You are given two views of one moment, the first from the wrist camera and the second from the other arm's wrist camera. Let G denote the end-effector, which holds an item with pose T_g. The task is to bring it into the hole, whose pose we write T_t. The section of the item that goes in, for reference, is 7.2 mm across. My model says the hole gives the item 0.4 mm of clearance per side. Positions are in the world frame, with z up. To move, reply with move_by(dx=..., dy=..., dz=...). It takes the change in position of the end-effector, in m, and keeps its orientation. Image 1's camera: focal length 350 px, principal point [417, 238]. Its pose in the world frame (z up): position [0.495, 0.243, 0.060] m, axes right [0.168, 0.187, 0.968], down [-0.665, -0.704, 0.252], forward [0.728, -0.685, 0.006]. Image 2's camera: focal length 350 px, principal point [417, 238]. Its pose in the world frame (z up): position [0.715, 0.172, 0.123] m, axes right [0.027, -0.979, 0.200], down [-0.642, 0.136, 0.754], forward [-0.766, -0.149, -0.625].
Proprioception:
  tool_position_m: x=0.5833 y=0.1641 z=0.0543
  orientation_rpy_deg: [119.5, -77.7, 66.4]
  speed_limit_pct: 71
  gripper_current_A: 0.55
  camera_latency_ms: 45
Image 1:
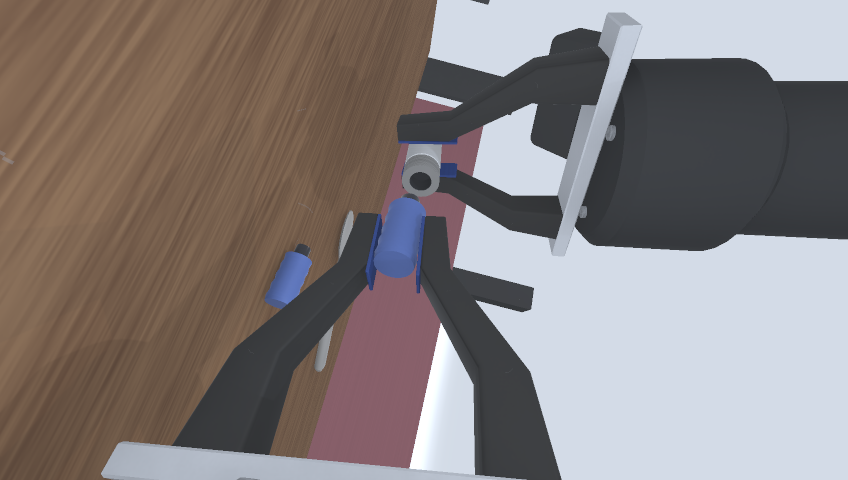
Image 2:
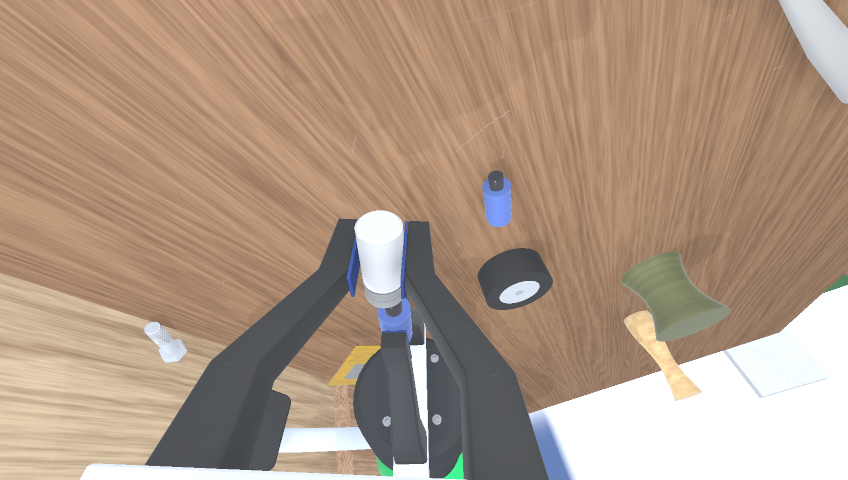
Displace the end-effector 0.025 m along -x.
move_by(dx=-0.0250, dy=0.0000, dz=0.0000)
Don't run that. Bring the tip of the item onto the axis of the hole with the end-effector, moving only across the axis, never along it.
move_by(dx=0.0002, dy=0.0026, dz=0.0025)
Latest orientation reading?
[119.5, -77.7, 66.4]
